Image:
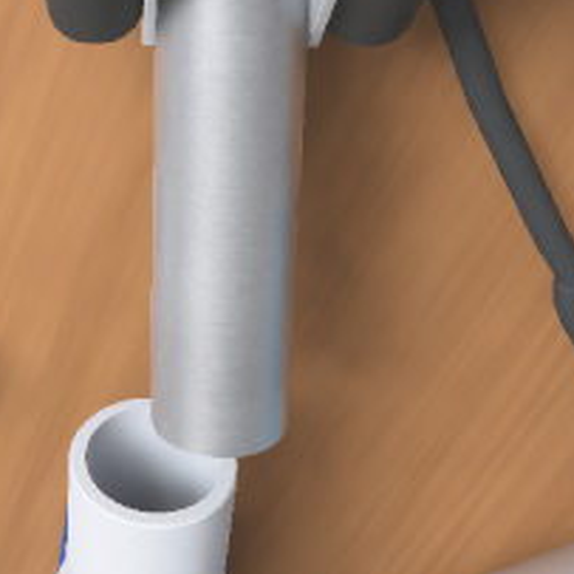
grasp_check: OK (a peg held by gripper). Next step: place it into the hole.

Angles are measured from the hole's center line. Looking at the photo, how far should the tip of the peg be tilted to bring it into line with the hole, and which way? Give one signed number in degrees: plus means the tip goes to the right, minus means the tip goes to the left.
-3.9°
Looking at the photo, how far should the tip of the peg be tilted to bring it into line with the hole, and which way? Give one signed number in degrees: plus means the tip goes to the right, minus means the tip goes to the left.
-3.9°
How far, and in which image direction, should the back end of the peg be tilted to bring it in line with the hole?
3.9° to the right
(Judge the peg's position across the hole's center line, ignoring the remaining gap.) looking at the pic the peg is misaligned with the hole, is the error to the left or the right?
to the right
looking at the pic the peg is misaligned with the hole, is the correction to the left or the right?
to the left
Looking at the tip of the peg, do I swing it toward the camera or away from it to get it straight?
Away
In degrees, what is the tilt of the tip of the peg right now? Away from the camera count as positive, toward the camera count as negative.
-12.4°
